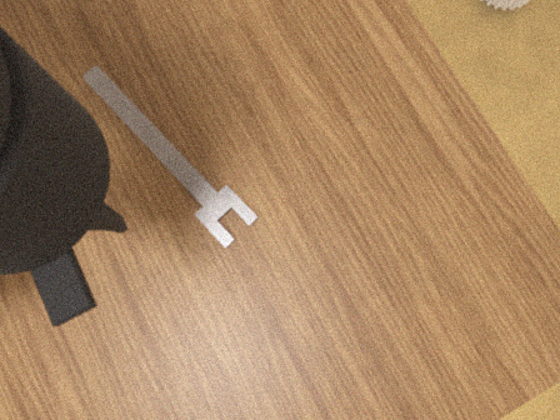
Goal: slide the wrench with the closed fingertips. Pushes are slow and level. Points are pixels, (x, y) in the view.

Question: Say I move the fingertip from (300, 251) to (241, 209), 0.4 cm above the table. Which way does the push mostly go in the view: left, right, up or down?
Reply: left

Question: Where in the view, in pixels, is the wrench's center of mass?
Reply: (170, 157)

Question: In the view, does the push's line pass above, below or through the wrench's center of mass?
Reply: Through it

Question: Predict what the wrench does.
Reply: It slides along with almost no turn.
